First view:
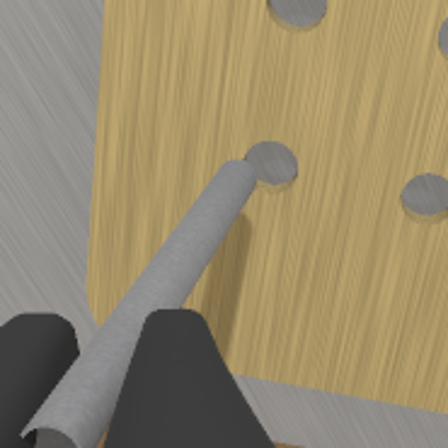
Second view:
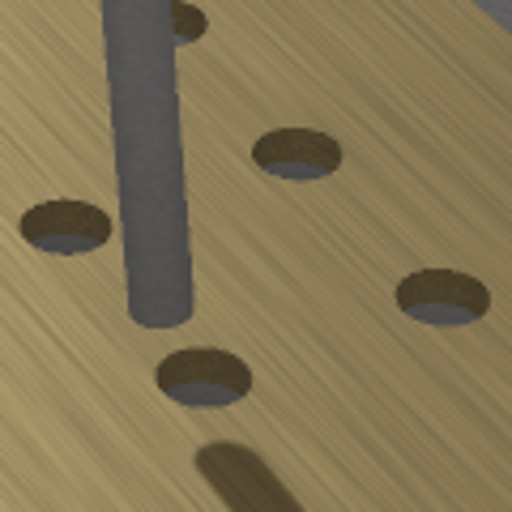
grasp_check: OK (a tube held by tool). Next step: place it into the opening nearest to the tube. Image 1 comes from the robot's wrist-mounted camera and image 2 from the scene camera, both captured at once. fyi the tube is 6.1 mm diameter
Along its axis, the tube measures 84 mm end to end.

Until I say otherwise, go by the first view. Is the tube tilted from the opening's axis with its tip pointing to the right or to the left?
right
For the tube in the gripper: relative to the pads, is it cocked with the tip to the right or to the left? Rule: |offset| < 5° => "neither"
right
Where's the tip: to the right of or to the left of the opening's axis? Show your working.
Tip at (237, 178), opening at (270, 167)
Gap along the axis ≈ 9.0 mm
Pushed straight in, it lands at (244, 157)
Its miss has a component of 27.5 px to the left
Scale that way ≈ 6.22 px/mm
Offset = 27.5 / 6.22 = 4.4 mm
=> left
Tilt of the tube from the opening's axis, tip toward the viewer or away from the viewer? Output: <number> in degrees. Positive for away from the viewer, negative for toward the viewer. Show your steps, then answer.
Tip at (237, 178)
50 mm back along its center line: (152, 303)
If it were straight, that would be at (181, 338)
The difference has a component of 22.7 px toward the viewer
At about 7.44 px/mm, that's 22.7 / 7.44 = 3.1 mm
Its rear end leans asin(3.1 / 50) = 4° that way, so its tip points away from the viewer
=> 4
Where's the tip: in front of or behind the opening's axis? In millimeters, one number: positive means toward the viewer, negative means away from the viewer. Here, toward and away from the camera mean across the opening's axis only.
0.2
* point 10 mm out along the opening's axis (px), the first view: (263, 191)
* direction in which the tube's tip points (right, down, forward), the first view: [0.10, -0.47, 0.88]
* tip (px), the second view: (161, 309)
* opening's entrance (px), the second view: (203, 377)
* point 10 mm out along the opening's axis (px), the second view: (208, 292)
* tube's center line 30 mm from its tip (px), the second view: (138, 33)
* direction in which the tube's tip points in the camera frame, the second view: [0.11, 0.81, 0.57]
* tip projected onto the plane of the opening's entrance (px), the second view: (158, 385)
